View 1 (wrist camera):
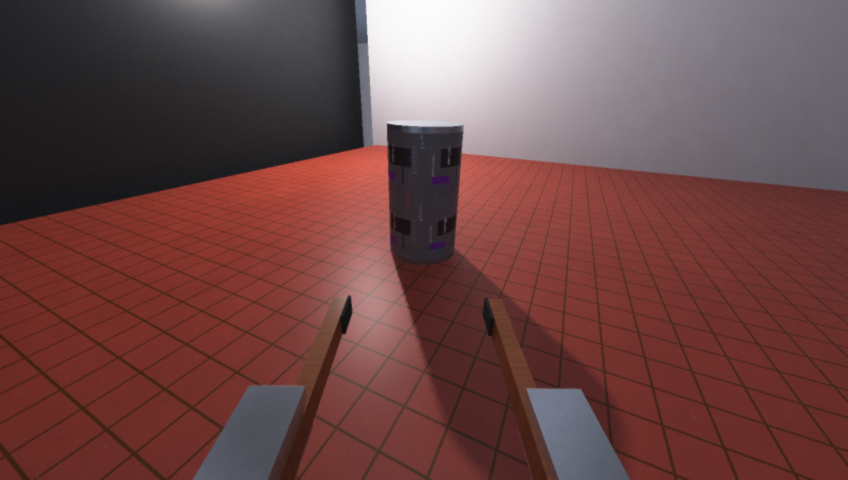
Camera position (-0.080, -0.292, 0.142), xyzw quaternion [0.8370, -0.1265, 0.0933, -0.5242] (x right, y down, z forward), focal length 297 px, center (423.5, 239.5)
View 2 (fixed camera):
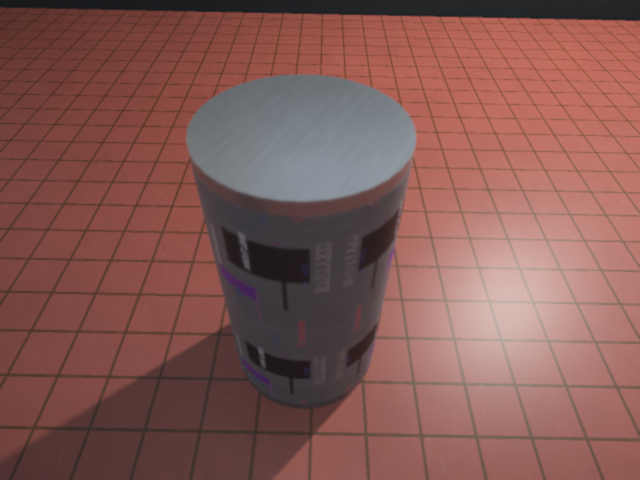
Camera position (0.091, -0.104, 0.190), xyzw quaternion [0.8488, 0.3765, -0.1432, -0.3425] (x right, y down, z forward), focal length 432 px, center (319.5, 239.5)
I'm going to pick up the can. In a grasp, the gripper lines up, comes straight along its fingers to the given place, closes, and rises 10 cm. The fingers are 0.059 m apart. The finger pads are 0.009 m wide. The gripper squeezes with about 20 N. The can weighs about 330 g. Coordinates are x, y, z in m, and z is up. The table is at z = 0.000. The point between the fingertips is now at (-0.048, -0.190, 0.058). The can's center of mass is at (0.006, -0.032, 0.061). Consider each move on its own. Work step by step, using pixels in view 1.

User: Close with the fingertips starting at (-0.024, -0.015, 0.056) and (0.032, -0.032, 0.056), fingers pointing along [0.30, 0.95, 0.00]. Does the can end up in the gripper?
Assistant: Open fingertips: (388, 193) and (448, 194)
Their height above the table: 0.056 m
Way in: a finger hits the can at (452, 199).
Answer: No.

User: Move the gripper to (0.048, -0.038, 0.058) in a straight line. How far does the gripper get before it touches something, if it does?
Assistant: Path of the gripper's tip: (417, 304) to (466, 193)
Height above the table: 0.058 m to 0.058 m
After 0.139 m, a finger hits the can at (422, 210).
Answer: About 0.139 m

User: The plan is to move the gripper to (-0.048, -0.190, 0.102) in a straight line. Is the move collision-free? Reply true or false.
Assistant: Path of the gripper's tip: (417, 304) to (419, 211)
Height above the table: 0.058 m to 0.102 m
Nothing is in the way.
Answer: true

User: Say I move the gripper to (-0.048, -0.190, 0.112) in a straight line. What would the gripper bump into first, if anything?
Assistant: Path of the gripper's tip: (417, 304) to (420, 186)
Height above the table: 0.058 m to 0.112 m
Nothing is in the way.
Answer: Nothing
